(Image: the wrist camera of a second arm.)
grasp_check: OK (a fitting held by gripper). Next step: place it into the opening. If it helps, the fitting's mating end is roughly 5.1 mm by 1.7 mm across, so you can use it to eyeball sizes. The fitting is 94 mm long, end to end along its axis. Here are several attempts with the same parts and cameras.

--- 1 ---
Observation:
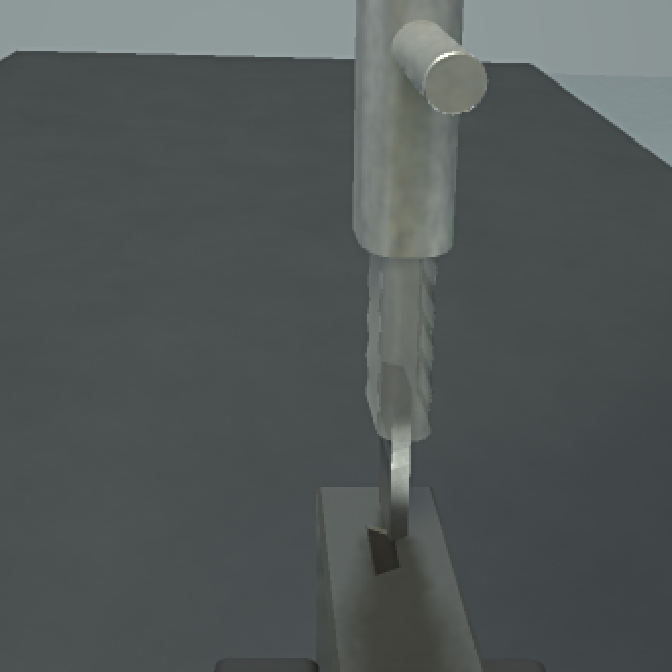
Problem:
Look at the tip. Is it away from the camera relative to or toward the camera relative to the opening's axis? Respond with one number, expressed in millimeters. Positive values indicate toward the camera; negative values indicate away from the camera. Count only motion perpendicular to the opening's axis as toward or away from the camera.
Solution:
-3.3

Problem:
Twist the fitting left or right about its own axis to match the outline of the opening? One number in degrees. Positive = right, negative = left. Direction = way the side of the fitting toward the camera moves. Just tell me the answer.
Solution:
-3

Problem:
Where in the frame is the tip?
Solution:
(393, 521)

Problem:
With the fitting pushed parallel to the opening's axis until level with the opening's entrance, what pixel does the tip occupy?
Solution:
(393, 524)

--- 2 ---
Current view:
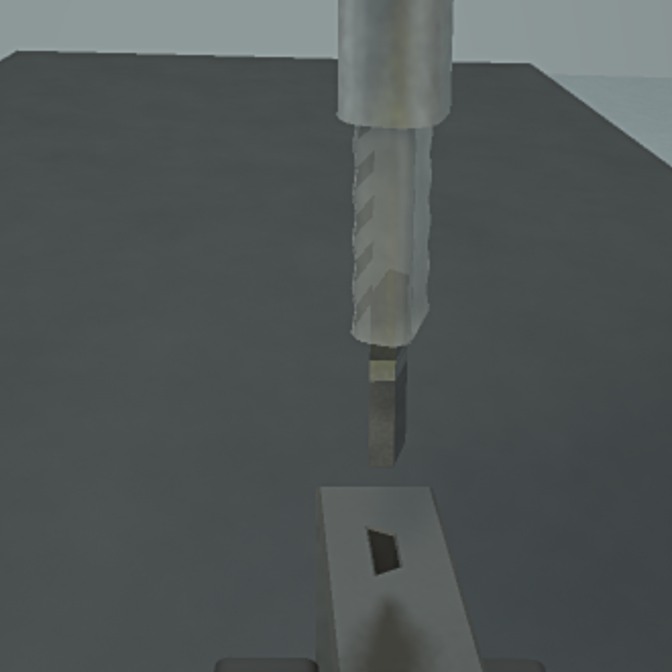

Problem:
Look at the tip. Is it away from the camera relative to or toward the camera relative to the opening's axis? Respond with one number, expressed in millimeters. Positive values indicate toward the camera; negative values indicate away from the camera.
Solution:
3.6

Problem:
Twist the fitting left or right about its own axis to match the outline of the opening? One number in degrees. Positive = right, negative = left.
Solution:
23

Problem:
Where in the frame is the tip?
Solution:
(388, 452)

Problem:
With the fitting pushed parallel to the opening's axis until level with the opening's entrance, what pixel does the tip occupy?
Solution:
(386, 579)

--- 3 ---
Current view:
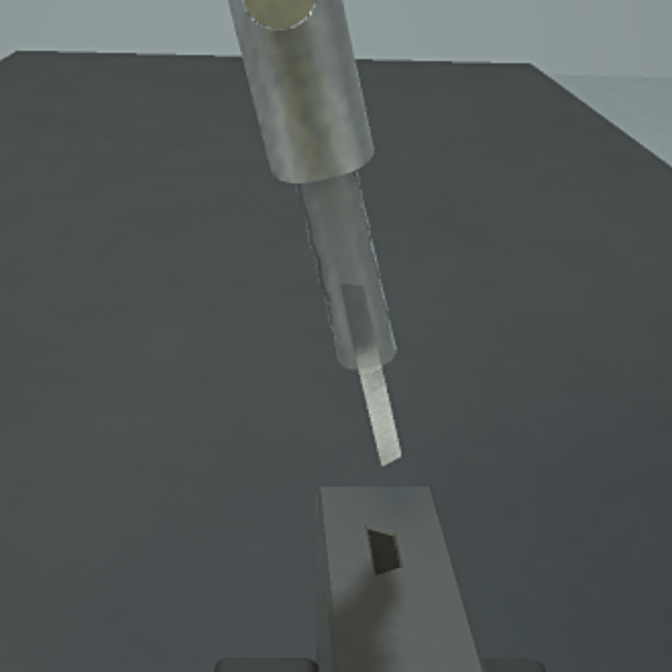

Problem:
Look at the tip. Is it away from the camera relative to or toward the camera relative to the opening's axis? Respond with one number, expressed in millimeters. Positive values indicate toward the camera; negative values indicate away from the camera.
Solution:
0.0

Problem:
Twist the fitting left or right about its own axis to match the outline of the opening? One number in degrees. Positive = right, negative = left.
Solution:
0

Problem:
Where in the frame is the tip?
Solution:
(387, 442)

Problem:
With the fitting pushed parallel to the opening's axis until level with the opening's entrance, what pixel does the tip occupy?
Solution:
(386, 549)

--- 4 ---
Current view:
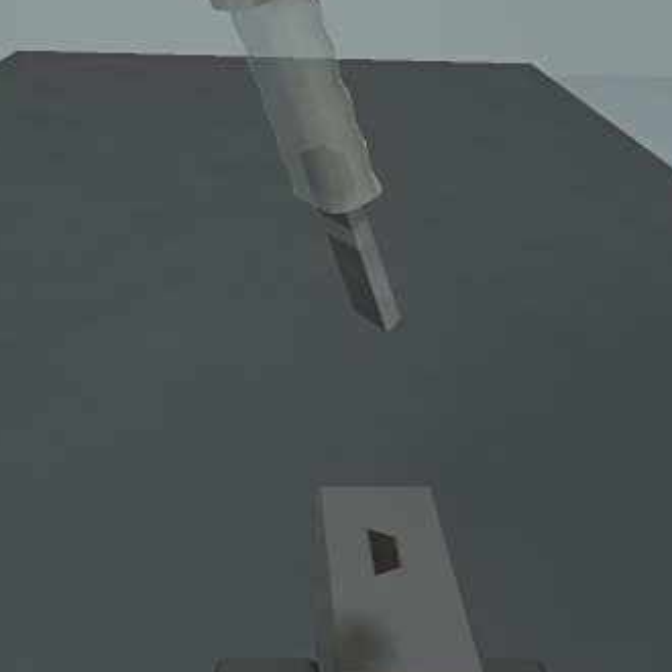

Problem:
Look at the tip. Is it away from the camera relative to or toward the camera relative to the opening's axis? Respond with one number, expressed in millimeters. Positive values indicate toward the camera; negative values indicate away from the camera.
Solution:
1.5

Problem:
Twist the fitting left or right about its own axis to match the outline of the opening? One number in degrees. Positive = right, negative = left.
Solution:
-24

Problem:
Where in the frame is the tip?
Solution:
(379, 316)

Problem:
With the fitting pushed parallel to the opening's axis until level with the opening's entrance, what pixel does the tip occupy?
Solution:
(376, 560)

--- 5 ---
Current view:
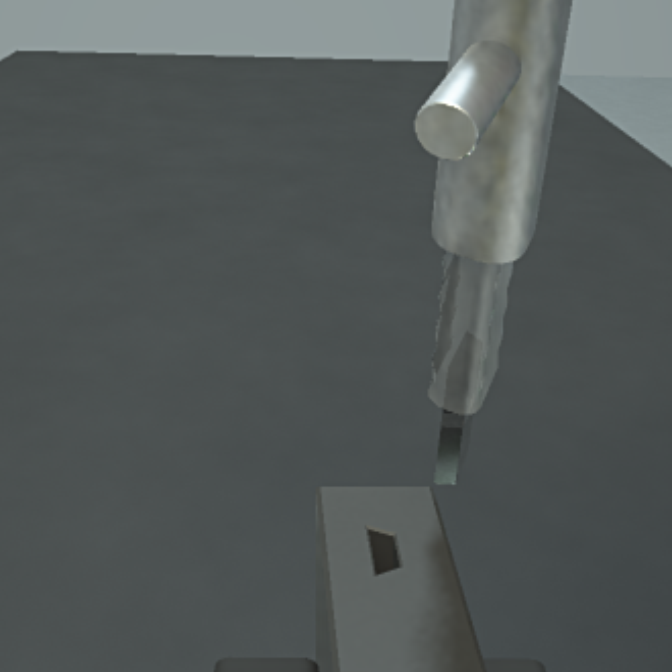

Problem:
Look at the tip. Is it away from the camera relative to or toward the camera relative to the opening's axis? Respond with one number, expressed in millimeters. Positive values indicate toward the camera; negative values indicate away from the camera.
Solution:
-10.2

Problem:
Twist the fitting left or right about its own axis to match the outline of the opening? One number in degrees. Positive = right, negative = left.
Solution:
28

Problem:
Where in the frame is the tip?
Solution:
(451, 467)

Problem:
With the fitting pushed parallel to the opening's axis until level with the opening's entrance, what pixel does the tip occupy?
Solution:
(451, 483)

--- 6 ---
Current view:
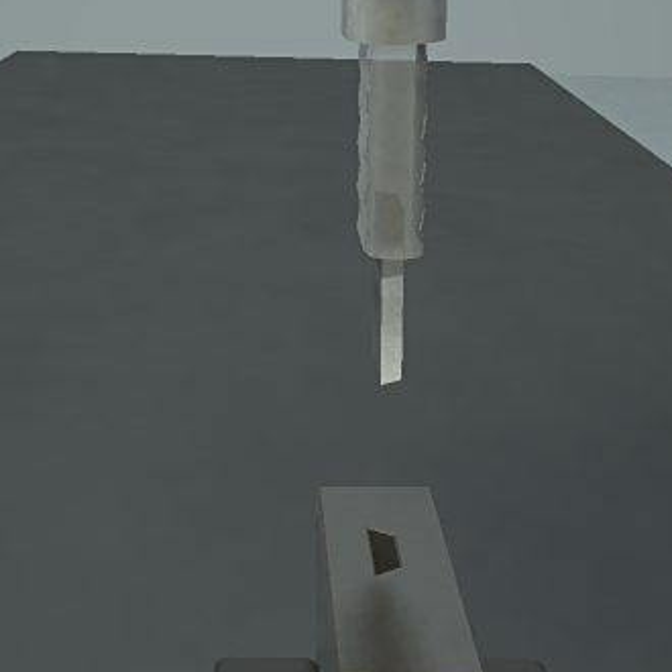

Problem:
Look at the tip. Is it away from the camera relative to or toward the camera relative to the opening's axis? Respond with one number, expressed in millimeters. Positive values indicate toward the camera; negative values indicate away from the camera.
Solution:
0.0

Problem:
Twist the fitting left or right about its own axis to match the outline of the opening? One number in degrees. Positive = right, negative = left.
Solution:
0

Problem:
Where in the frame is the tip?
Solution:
(387, 369)

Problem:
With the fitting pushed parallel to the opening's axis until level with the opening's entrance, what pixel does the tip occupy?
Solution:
(384, 549)
